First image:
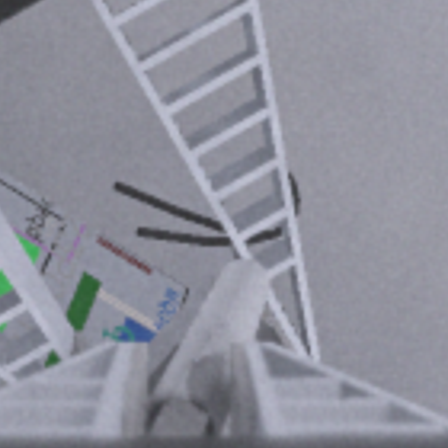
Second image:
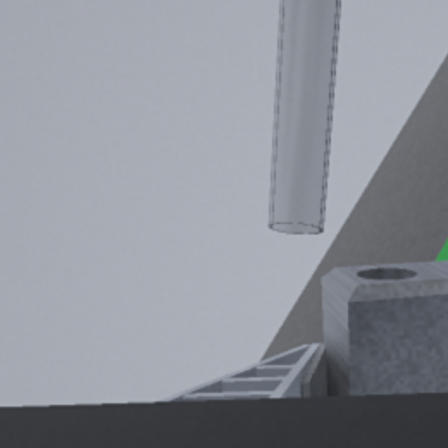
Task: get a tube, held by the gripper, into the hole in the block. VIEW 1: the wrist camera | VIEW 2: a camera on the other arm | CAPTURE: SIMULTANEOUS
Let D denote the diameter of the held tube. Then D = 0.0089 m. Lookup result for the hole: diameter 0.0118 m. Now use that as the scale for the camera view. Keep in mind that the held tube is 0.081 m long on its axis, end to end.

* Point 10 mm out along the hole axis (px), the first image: (219, 400)
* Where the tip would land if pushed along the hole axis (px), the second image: (298, 293)
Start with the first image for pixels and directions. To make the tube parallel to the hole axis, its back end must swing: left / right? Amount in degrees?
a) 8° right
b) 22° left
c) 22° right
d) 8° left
a
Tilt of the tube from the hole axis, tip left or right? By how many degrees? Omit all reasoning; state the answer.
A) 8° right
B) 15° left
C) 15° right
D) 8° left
A
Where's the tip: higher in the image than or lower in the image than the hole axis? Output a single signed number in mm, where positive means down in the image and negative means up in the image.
-21
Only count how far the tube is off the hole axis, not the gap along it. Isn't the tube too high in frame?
Yes
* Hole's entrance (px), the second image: (387, 273)
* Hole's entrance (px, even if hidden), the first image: (217, 384)
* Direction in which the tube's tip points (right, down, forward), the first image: [0.07, -0.18, 0.98]
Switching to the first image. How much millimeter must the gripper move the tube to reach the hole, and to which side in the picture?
4 mm to the left
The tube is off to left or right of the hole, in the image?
Right
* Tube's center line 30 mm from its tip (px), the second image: (308, 32)
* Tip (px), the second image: (296, 228)
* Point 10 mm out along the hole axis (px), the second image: (386, 222)
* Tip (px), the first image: (244, 283)
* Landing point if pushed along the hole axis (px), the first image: (241, 271)
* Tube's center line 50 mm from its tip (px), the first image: (211, 358)
